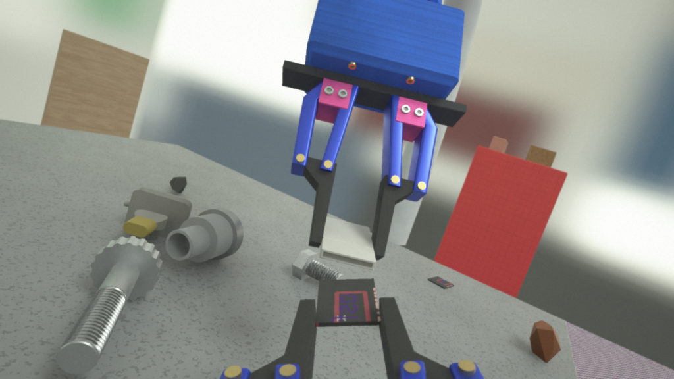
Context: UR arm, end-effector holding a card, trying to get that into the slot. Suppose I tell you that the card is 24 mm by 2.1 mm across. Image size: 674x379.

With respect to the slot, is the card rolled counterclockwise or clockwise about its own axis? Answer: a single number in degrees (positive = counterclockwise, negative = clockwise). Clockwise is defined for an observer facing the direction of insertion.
16

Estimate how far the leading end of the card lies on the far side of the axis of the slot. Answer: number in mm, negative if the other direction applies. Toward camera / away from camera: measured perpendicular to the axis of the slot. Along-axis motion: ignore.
2.7

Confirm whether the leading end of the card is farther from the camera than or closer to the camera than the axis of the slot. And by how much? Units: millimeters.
Farther, 2.7 mm

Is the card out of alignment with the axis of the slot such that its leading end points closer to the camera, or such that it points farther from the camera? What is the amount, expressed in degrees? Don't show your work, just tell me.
0°
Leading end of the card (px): [346, 281]
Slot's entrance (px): [347, 259]
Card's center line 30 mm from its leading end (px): [347, 320]
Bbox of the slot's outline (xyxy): [322, 251, 373, 268]
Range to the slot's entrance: 19.6 cm
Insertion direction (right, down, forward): [-0.01, -0.26, 0.97]
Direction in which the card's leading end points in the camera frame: [-0.01, -0.26, 0.97]
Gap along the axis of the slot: 15.7 mm
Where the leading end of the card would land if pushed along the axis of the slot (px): [345, 265]
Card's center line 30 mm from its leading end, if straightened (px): [348, 320]
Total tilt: 0°
